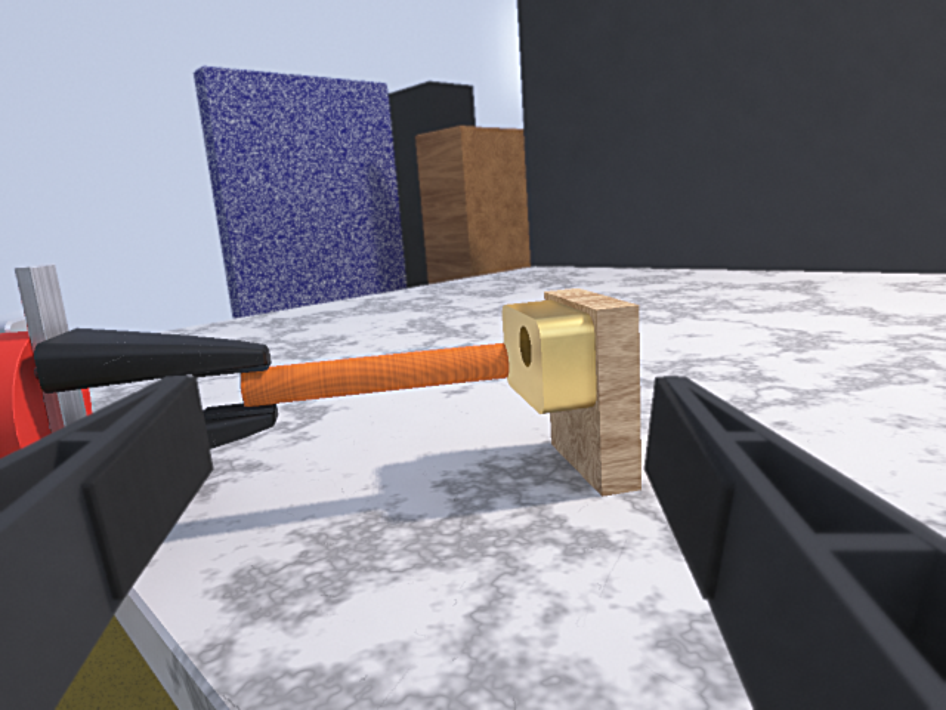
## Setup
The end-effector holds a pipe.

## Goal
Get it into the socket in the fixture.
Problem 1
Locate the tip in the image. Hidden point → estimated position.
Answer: [504, 360]
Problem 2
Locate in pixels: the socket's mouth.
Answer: [525, 346]
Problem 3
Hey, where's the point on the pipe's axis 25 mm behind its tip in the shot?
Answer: [450, 366]
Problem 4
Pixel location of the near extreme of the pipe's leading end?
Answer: [508, 360]
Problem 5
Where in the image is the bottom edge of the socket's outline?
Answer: [527, 367]
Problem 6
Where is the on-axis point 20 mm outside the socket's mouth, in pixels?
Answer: [482, 351]
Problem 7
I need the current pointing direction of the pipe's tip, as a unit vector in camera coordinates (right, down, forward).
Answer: [0.98, -0.10, 0.16]
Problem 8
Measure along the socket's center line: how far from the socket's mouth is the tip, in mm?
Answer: 10 mm
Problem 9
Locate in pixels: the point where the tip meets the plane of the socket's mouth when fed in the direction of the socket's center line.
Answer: [525, 357]
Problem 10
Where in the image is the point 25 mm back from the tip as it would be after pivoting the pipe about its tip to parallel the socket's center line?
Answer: [450, 367]
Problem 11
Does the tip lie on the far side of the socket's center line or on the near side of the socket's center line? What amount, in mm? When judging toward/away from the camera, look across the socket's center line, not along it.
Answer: Hard to tell from this view: probably between 5 mm to the near side and 6 mm to the far side. A closer look or another angle would help.
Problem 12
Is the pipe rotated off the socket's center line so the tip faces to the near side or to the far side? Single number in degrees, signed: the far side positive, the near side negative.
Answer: -2
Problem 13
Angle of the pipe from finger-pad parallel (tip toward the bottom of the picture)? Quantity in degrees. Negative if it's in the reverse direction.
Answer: 0
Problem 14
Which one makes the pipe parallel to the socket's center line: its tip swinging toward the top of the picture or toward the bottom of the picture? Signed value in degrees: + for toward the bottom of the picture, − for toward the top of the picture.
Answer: -1
